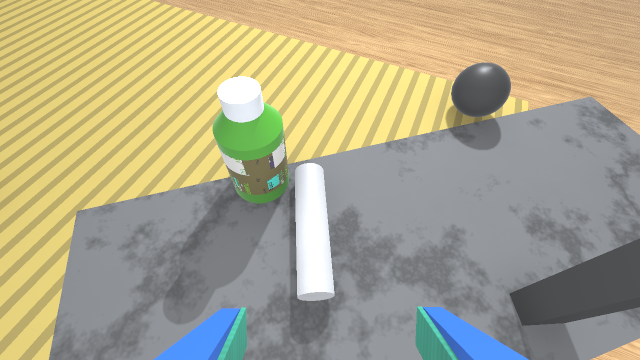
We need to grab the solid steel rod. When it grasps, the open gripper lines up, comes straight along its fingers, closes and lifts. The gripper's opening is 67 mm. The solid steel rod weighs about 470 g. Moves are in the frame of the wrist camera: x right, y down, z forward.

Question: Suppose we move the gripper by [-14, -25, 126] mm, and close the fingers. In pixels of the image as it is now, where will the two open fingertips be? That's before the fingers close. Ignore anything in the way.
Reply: [268, 219] and [348, 219]

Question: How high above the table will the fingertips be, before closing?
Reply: 11 mm

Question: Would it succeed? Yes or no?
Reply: Yes
